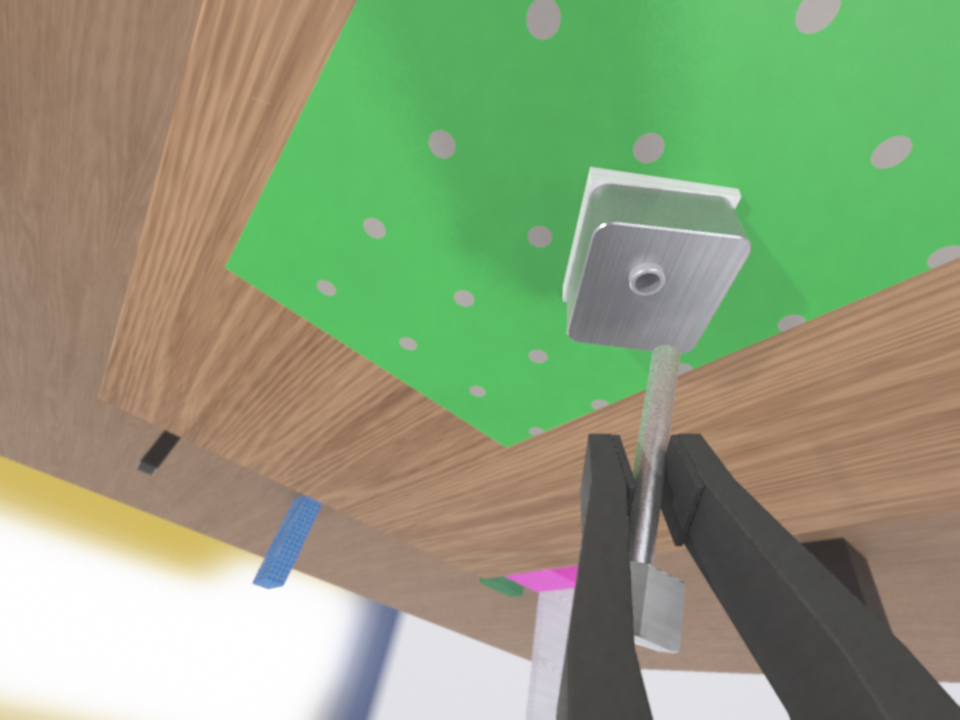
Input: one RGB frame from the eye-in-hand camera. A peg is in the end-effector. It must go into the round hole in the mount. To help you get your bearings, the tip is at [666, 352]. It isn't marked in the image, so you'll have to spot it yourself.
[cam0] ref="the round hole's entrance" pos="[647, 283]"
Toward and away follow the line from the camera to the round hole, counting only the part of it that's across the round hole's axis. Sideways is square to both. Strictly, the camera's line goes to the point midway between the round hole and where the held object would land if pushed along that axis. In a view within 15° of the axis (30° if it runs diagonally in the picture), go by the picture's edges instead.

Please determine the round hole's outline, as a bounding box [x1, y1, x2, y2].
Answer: [634, 272, 660, 292]

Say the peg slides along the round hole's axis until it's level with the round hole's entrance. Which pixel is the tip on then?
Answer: [650, 272]

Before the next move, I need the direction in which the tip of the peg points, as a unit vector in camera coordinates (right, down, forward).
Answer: [0.31, -0.81, 0.50]

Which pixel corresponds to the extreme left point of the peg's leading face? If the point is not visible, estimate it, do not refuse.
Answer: [655, 351]

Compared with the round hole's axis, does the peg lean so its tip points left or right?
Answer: Right

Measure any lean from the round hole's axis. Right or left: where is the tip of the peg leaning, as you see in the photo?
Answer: right

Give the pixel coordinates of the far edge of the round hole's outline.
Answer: [649, 292]

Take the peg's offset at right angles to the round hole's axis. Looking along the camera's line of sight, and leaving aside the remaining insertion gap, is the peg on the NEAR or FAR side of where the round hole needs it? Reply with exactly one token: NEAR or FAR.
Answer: NEAR

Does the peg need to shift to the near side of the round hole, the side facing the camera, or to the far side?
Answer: far

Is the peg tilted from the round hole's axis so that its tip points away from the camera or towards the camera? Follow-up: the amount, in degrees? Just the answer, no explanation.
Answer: Towards, 4°

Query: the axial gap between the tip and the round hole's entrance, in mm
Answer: 40.5 mm

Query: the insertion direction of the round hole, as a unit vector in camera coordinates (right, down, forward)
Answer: [0.10, -0.74, 0.66]

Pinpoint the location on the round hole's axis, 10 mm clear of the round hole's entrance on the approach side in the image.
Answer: [650, 300]

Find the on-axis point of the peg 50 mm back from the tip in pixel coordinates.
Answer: [643, 506]
